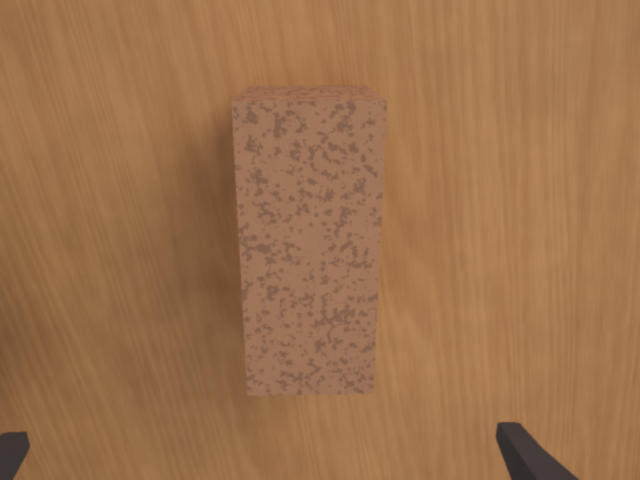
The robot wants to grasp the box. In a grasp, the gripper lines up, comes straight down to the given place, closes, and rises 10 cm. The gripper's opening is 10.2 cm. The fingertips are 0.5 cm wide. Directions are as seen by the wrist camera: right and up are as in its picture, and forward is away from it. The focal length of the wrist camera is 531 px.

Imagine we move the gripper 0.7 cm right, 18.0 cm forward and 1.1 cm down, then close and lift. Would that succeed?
Yes
